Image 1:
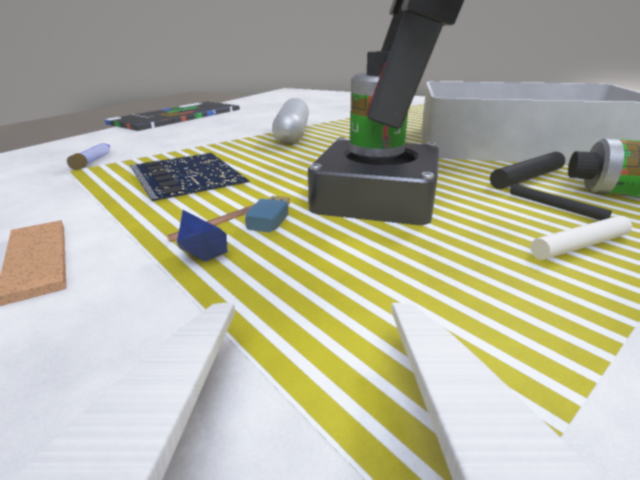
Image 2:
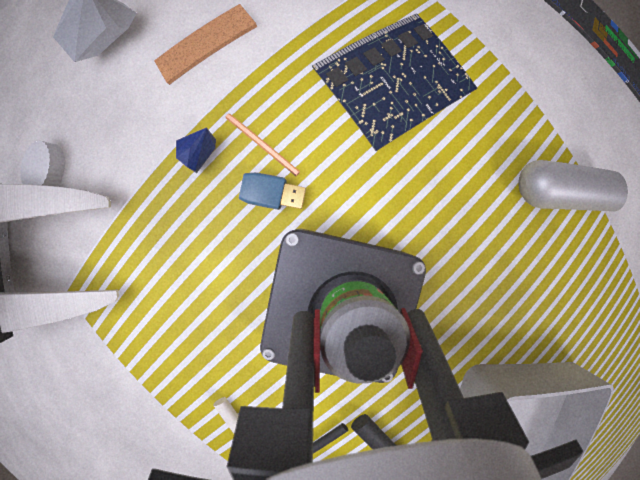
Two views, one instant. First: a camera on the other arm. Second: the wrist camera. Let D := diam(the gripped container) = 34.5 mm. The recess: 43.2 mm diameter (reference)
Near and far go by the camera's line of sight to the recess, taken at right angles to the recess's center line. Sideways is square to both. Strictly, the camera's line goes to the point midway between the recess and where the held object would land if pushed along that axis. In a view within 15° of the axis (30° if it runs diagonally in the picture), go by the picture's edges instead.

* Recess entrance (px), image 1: [380, 153]
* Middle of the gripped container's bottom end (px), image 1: [376, 152]
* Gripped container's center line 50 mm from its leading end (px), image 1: [381, 65]
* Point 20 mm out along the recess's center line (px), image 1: [382, 121]
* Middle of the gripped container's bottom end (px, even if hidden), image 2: [354, 312]
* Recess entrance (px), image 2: [353, 316]
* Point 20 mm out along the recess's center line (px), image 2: [357, 329]
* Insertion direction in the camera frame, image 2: [0.00, -0.07, 1.00]
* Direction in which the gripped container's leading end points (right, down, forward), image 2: [0.00, -0.07, 1.00]
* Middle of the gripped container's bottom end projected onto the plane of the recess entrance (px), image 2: [353, 311]
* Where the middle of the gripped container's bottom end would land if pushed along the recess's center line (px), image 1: [376, 153]
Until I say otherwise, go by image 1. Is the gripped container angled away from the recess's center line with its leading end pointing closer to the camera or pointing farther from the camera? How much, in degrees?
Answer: 0 degrees
